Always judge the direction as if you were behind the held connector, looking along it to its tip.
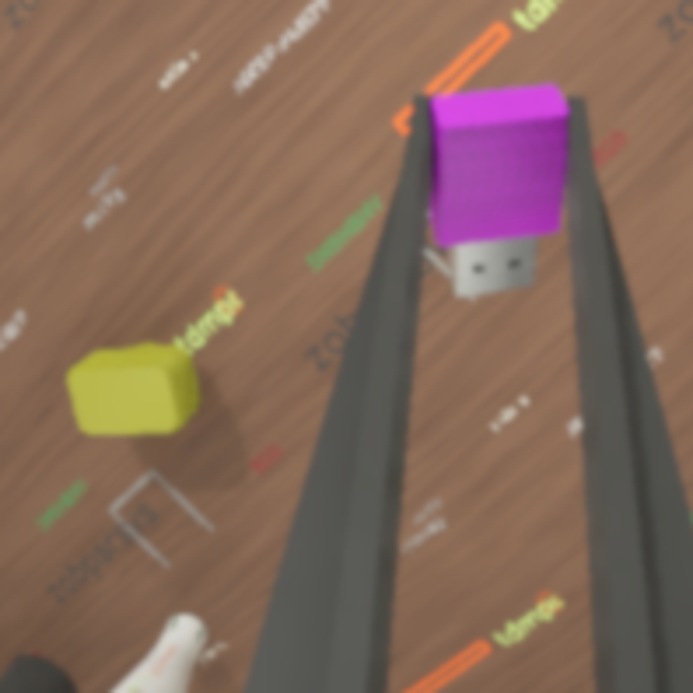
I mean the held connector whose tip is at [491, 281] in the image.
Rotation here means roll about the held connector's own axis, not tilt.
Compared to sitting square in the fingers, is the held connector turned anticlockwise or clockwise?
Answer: anticlockwise
